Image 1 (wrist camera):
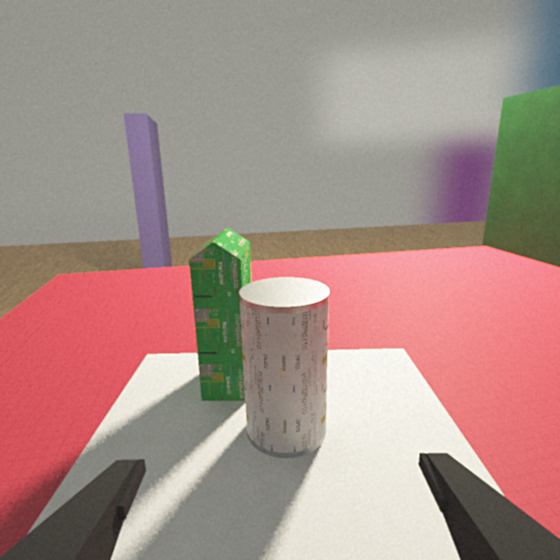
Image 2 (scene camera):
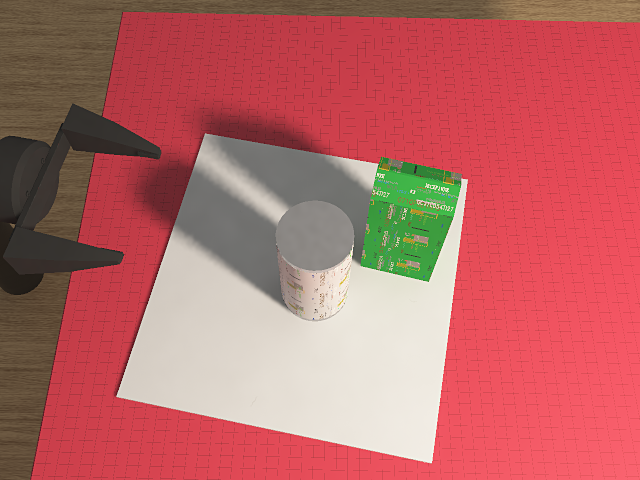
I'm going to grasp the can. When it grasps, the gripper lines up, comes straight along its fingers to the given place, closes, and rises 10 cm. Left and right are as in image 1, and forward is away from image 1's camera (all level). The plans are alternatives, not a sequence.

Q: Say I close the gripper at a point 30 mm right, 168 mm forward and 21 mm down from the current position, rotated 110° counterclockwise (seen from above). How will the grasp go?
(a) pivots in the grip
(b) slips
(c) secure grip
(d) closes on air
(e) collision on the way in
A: b

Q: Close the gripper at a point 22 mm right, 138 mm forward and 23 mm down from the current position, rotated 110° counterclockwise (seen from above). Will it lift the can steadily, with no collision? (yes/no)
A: no

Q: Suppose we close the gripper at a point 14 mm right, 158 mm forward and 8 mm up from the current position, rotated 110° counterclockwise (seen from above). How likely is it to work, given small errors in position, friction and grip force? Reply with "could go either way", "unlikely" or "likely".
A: could go either way

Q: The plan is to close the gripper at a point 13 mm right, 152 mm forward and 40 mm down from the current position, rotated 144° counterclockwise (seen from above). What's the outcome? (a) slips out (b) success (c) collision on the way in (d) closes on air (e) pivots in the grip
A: b

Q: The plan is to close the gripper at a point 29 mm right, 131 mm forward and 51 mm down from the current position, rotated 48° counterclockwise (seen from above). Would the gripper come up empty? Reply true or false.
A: true

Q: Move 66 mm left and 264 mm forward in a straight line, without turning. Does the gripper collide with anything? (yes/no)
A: yes
